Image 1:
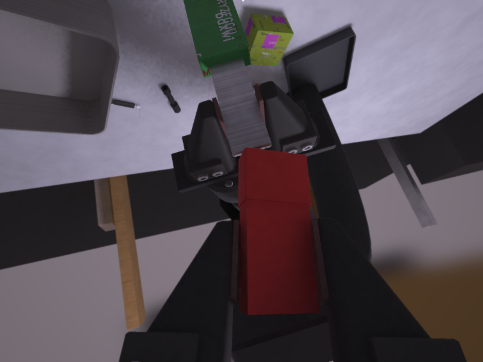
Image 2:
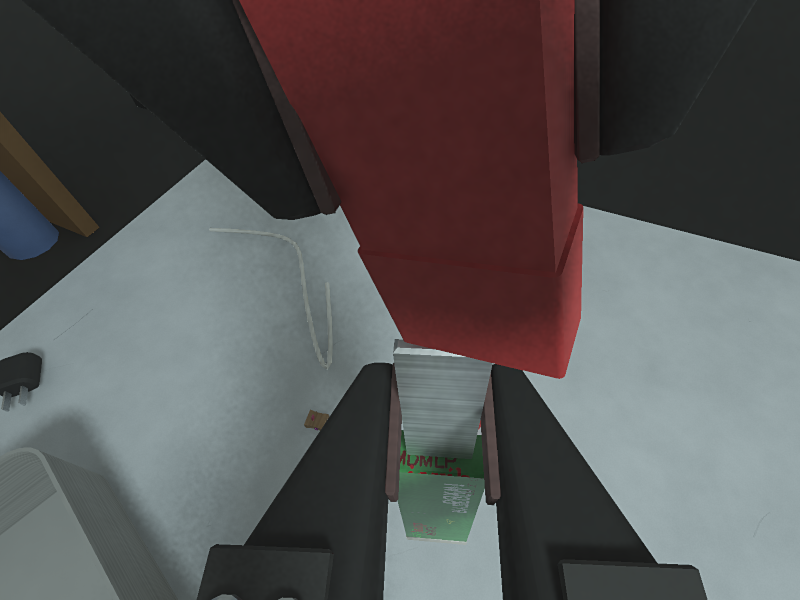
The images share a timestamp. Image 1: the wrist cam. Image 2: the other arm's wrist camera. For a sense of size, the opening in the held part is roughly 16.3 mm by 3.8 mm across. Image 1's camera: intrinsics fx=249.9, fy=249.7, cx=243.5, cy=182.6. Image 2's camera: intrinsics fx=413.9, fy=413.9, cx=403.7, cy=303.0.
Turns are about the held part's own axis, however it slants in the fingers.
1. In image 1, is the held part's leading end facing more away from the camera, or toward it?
away
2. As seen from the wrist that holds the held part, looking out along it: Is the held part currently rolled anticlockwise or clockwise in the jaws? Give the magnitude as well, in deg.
clockwise, 21°
